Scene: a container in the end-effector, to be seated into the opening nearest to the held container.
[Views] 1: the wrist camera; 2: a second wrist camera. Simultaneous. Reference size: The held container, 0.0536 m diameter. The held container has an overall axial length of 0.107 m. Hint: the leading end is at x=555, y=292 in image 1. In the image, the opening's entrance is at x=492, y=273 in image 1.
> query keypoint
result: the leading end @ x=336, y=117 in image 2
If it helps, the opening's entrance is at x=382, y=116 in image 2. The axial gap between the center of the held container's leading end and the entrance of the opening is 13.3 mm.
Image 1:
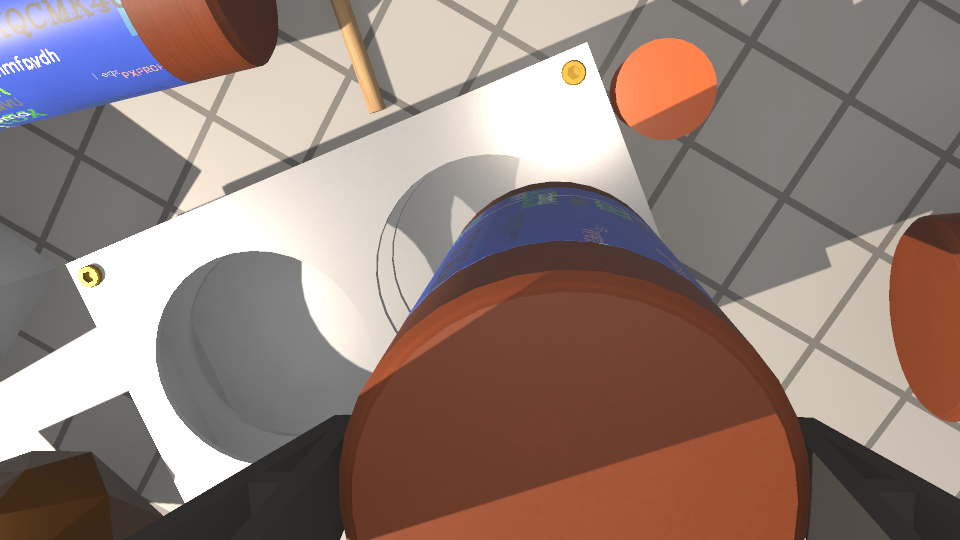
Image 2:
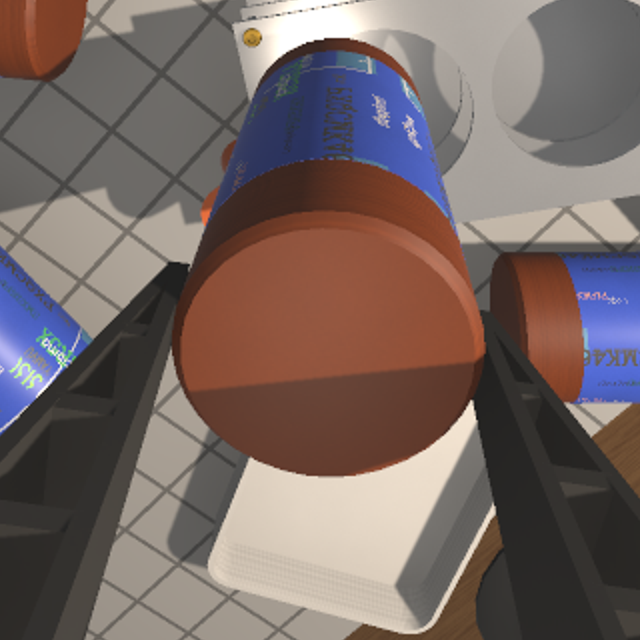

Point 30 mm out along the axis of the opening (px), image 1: x=480, y=301
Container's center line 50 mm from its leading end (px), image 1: x=559, y=355
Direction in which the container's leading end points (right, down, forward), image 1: [0.08, -0.20, 0.98]
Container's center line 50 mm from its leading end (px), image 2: x=333, y=195
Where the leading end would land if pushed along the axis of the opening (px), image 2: x=335, y=102
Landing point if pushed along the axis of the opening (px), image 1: x=556, y=281
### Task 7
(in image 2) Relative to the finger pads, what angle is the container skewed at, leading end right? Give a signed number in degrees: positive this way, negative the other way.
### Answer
1.3
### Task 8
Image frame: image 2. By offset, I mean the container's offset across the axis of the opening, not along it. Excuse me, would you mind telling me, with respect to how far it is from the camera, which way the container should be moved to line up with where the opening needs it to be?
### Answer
Farther from the camera
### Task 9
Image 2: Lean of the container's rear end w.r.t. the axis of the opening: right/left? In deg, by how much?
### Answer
Left, 1.3°
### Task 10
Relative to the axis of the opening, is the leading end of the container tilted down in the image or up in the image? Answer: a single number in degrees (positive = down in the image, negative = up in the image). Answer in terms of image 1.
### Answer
0.1
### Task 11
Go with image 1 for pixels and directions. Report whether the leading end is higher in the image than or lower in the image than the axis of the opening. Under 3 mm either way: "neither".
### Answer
neither
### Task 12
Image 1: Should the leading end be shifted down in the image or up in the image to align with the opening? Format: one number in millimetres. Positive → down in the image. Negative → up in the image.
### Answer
-1.6
